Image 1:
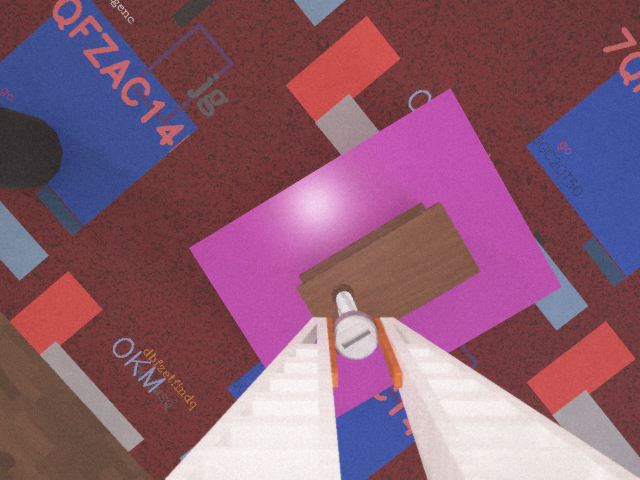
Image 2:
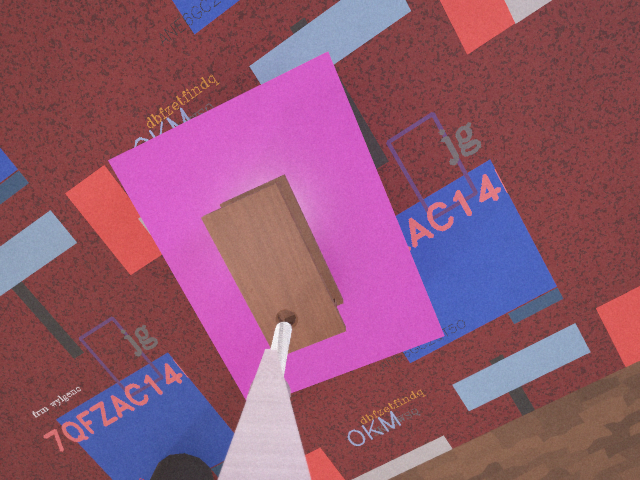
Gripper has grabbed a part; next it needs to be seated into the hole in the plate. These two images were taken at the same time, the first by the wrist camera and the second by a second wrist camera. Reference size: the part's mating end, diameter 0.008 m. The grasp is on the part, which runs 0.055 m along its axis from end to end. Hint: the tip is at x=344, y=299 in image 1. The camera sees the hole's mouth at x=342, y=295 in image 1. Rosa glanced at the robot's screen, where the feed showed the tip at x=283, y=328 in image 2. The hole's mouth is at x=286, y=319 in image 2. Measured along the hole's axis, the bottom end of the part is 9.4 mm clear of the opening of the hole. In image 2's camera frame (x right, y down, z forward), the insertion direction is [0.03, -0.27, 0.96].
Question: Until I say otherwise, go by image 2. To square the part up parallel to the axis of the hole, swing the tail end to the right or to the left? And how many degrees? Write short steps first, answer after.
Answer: Tip at x=283, y=328
20 mm back along its center line: x=279, y=350
If it were straight, that would be at x=279, y=350
The difference has a component of 0.0 px to the right
At about 2.29 px/mm, that's 0.0 / 2.29 = 0.0 mm
Its tail end leans asin(0.0 / 20) = 0° that way
So: 0 deg
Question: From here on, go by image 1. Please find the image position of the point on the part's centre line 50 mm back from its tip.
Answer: x=354, y=333
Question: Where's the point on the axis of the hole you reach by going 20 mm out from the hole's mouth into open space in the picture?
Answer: x=346, y=305
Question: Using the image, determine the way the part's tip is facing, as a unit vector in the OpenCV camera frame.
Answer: [0.00, -0.08, 1.00]
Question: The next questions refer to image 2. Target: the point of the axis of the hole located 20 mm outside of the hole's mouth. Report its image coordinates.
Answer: x=282, y=339
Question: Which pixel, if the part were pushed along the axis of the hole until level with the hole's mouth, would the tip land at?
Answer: x=285, y=319
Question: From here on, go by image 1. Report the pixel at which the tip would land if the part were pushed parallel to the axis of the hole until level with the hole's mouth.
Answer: x=342, y=294
